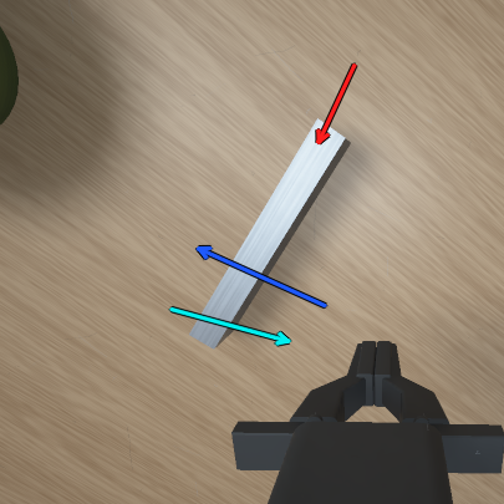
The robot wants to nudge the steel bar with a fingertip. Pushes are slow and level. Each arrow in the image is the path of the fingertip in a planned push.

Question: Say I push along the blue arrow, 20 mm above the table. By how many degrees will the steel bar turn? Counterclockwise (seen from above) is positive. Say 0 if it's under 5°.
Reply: -35
